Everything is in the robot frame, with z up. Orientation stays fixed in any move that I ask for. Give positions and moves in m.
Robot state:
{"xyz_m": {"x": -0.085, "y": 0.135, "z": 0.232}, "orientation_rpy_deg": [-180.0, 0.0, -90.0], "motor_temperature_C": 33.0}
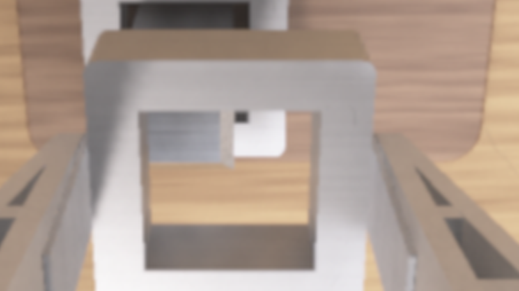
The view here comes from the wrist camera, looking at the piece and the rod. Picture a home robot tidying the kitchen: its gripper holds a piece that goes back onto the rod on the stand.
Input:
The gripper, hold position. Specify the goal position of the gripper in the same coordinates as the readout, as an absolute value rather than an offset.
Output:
{"x": -0.085, "y": 0.135, "z": 0.232}
